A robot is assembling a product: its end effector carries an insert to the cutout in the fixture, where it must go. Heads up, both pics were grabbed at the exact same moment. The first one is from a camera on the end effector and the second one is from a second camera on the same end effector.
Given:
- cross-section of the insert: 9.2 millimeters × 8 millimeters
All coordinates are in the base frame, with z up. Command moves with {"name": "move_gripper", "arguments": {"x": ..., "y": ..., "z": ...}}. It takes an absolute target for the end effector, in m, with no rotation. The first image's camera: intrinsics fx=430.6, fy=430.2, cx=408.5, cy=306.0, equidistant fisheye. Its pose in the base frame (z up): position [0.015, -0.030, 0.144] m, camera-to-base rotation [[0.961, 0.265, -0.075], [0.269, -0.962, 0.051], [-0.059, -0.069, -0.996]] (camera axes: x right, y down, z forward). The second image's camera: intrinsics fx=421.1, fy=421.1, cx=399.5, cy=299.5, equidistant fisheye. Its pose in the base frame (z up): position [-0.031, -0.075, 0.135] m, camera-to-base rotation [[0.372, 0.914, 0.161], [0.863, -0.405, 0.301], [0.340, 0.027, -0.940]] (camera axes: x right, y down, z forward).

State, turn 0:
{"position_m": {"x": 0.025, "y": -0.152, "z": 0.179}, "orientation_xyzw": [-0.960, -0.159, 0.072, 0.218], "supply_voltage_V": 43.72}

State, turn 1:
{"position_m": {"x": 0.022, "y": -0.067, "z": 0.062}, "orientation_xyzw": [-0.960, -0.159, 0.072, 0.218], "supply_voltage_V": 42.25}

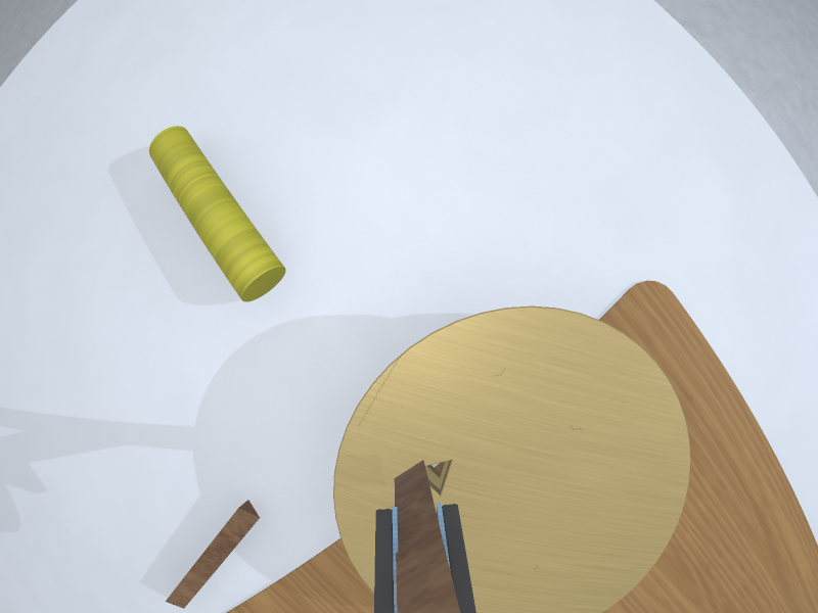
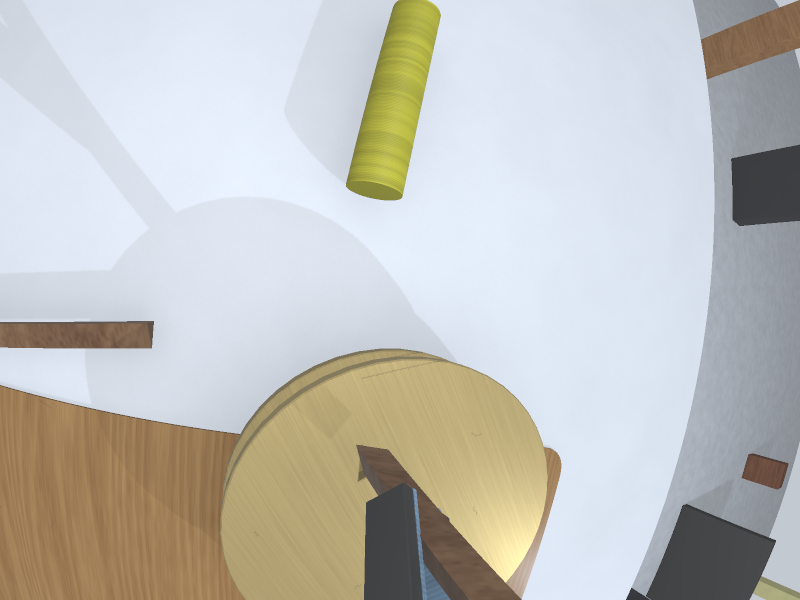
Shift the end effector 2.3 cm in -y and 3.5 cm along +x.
{"name": "move_gripper", "arguments": {"x": 0.057, "y": -0.090, "z": 0.062}}
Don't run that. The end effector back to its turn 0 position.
{"name": "move_gripper", "arguments": {"x": 0.025, "y": -0.152, "z": 0.179}}
